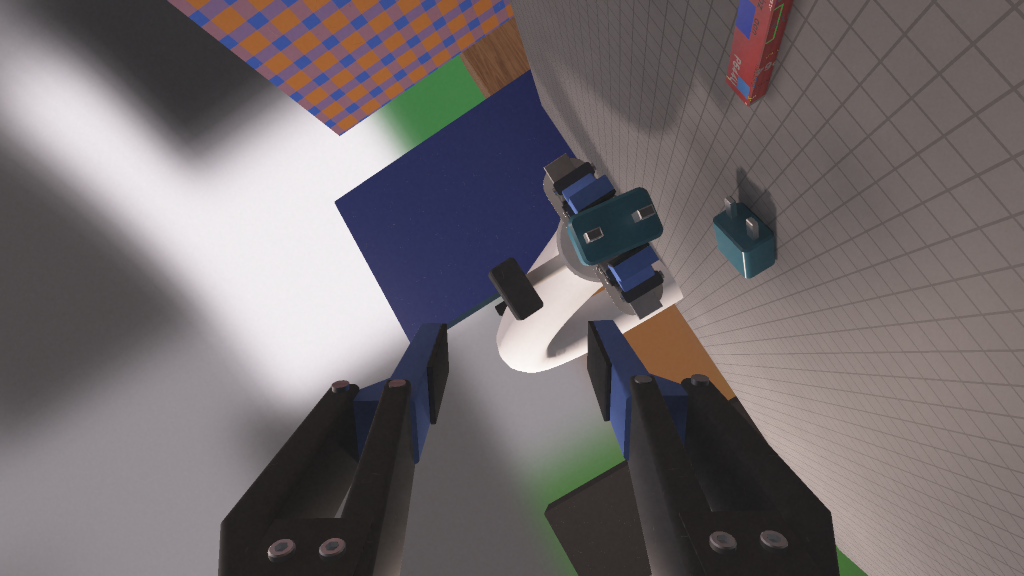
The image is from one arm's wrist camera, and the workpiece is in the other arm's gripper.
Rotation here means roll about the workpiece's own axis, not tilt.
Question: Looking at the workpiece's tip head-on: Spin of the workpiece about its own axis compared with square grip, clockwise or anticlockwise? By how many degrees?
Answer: Clockwise, 9°
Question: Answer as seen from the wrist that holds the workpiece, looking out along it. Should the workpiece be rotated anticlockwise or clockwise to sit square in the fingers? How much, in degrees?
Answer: Clockwise, 9°
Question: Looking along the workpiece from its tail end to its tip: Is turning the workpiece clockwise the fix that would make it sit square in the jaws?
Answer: Yes
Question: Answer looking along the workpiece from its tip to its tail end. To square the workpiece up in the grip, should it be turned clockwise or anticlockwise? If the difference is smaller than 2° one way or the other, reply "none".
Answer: Anticlockwise
